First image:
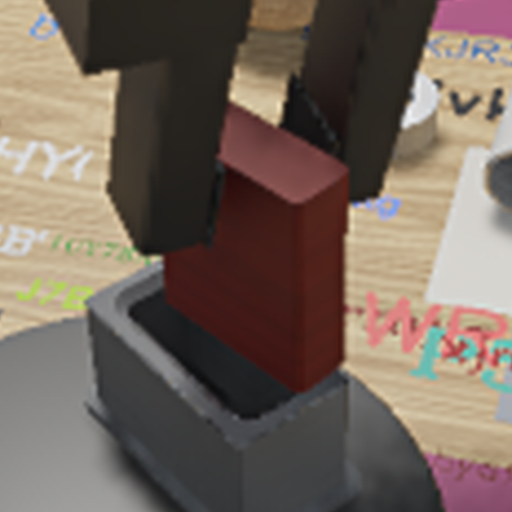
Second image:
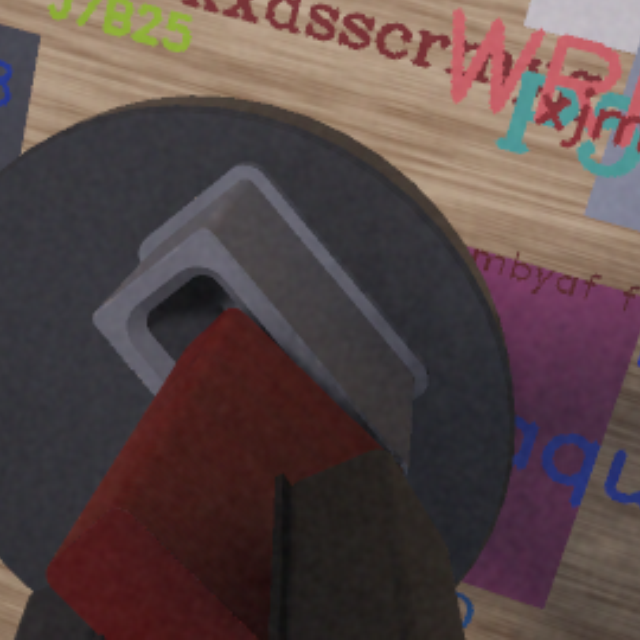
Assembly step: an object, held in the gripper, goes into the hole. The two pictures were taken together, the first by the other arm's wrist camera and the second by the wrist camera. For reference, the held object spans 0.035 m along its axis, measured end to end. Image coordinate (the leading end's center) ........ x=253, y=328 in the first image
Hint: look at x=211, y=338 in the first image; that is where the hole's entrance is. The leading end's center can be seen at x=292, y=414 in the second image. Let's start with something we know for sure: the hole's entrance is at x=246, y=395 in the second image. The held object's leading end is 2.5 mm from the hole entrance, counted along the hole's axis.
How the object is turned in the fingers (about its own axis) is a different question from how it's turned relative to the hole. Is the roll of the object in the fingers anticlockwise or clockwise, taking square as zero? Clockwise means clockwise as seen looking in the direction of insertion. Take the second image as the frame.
Anticlockwise
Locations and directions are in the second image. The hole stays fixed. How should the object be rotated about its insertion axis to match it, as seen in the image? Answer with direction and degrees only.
clockwise 6 degrees
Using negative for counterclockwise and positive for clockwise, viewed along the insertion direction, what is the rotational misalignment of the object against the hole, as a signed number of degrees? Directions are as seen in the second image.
-6°
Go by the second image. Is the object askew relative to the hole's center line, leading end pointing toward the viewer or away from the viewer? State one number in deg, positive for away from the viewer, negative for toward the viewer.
0
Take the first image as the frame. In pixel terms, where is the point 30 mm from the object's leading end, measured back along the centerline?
x=246, y=169
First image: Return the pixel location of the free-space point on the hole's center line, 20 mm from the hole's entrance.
x=204, y=237
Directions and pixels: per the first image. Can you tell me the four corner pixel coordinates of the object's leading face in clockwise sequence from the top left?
x=160, y=298, x=210, y=265, x=350, y=359, x=300, y=397
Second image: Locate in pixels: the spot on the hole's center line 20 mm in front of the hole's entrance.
x=199, y=503
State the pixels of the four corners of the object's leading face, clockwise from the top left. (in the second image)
x=178, y=355, x=233, y=302, x=410, y=474, x=350, y=524
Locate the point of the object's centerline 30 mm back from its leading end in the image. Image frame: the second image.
x=227, y=617
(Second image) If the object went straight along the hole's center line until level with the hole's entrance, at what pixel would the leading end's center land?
x=296, y=402
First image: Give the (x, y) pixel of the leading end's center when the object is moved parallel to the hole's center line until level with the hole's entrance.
x=253, y=340
